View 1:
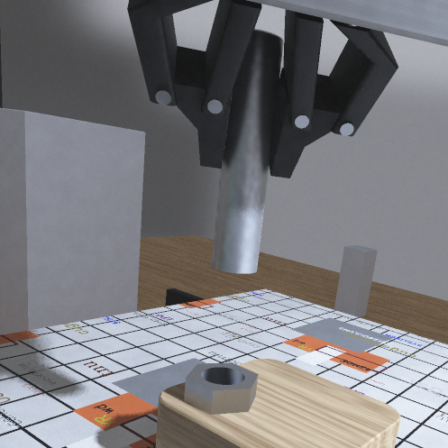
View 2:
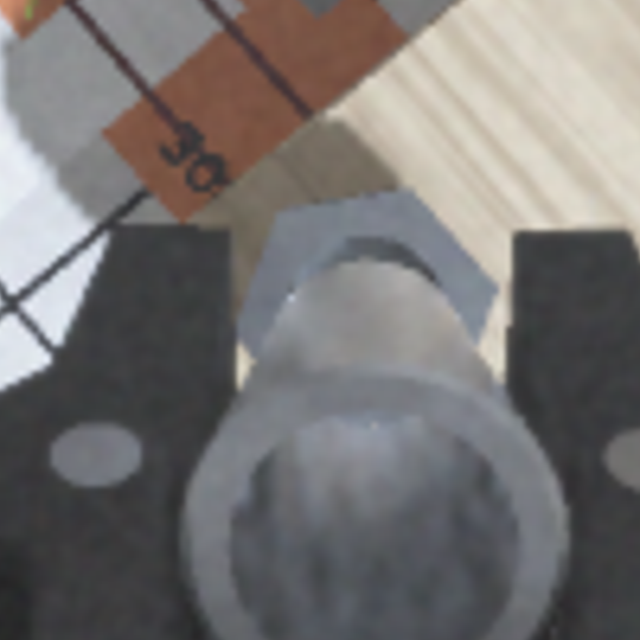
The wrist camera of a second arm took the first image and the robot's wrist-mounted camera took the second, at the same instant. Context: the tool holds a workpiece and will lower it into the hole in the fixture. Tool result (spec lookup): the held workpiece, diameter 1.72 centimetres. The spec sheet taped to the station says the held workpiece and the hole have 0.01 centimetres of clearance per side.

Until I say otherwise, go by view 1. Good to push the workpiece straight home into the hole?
Yes. It's lined up and straight, so guide it straight in.

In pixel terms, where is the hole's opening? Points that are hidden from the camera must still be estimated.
[223, 375]

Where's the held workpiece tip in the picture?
[234, 268]

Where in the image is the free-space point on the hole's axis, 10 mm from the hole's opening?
[225, 352]

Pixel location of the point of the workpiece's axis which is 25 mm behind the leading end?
[241, 201]

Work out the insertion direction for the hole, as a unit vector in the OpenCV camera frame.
[-0.14, 0.95, 0.29]

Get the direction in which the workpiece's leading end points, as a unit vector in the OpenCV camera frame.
[-0.14, 0.95, 0.29]

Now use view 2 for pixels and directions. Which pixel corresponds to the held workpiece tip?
[367, 356]

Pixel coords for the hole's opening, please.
[366, 312]

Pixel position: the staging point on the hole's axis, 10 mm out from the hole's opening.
[366, 320]

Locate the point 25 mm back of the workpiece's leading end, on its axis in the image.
[368, 393]

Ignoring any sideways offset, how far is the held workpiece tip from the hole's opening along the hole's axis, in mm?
44.3 mm

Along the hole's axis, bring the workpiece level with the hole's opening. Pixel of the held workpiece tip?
[365, 313]

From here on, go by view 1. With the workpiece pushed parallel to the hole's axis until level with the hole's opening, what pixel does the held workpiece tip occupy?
[223, 375]
